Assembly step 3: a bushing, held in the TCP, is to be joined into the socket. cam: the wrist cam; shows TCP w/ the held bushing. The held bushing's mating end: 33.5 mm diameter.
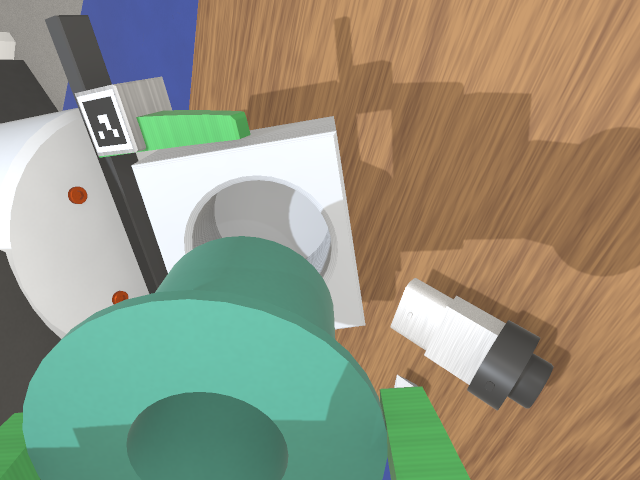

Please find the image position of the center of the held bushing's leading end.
(247, 316)
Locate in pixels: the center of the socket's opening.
(261, 250)
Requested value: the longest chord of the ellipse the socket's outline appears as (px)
142
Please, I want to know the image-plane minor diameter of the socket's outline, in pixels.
127
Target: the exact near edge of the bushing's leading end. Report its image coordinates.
(270, 240)
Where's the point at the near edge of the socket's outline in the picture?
(280, 185)
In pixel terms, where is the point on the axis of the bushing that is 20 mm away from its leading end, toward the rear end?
(226, 389)
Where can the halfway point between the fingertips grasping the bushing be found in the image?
(219, 411)
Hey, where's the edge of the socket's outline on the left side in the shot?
(191, 230)
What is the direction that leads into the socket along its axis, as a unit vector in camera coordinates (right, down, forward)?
[0.00, -0.39, 0.92]
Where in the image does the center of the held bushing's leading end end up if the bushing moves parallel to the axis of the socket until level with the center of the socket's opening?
(263, 262)
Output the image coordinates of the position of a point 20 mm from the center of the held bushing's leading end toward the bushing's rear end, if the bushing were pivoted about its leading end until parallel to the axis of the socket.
(226, 389)
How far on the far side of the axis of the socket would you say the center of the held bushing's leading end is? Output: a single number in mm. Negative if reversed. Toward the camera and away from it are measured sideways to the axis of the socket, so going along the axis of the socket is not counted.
2.9
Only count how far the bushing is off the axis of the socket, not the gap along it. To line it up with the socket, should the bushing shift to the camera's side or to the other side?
the camera's side
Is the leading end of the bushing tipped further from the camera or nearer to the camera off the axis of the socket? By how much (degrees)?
0.0°
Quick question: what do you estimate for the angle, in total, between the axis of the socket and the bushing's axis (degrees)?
0.2
